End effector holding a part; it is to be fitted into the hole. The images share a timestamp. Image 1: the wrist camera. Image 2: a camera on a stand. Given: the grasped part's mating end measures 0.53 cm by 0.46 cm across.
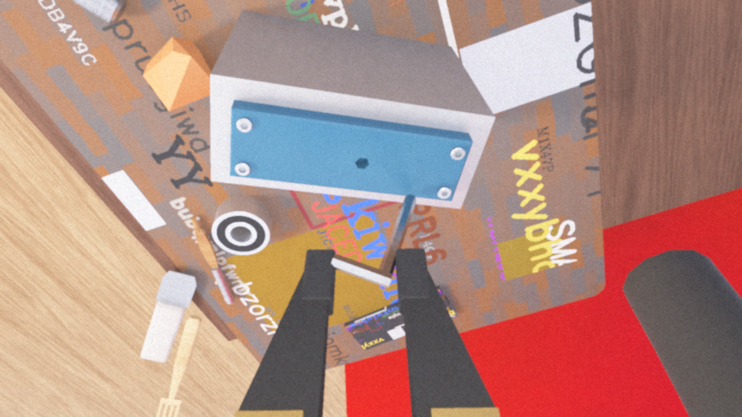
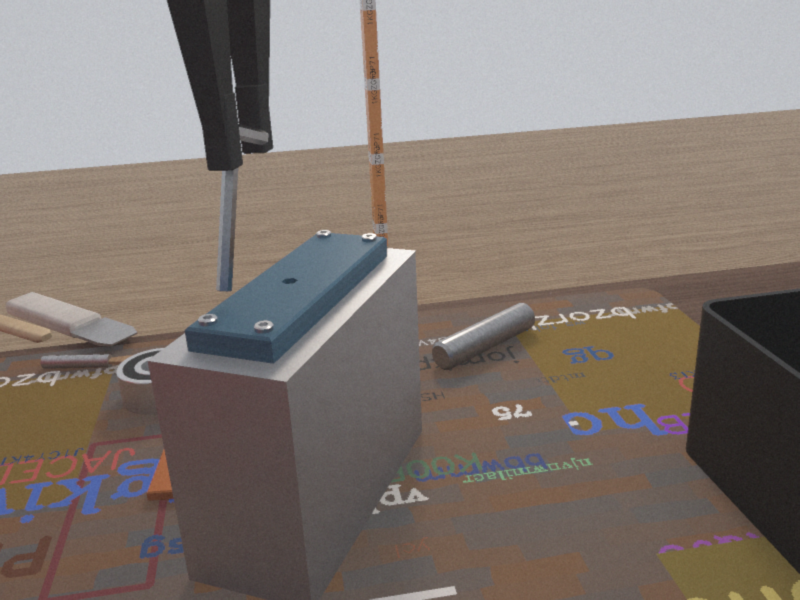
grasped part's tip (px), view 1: (410, 198)
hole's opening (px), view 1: (362, 163)
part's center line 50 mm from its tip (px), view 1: (385, 272)
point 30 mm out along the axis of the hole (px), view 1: (367, 206)
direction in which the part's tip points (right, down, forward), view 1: [0.25, -0.54, 0.81]
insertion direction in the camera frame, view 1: [-0.08, -0.60, 0.79]
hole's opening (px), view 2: (289, 281)
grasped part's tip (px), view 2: (224, 291)
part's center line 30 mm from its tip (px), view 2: (228, 201)
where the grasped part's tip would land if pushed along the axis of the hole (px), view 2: (225, 303)
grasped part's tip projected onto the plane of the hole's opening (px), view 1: (409, 192)

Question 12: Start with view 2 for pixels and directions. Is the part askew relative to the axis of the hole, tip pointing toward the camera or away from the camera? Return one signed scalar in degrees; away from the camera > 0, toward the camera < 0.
-16

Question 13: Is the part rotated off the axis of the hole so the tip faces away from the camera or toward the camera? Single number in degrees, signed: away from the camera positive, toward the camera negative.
-16

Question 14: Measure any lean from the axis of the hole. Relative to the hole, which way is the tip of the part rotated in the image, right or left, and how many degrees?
Left, 10 degrees

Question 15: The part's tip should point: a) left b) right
b

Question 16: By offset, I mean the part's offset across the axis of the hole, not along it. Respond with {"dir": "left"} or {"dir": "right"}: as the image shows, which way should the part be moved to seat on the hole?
{"dir": "right"}

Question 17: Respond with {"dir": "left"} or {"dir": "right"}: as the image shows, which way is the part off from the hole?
{"dir": "left"}

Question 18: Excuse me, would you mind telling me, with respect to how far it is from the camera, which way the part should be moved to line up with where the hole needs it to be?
Farther from the camera

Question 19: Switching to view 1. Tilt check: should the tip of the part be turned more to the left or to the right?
left

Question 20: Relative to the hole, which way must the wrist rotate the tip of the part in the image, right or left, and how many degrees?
Left, 18 degrees
